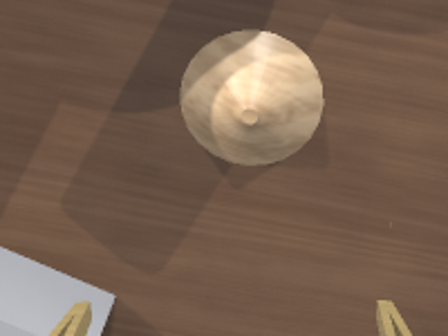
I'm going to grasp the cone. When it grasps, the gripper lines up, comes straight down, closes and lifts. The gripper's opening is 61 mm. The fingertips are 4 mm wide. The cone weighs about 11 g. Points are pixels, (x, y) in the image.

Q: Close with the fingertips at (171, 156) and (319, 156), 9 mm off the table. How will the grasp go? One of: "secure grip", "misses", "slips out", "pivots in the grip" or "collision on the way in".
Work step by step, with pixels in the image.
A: Way in: clear.
Between the pads: nothing. They close 1 mm short of it.
Answer: misses
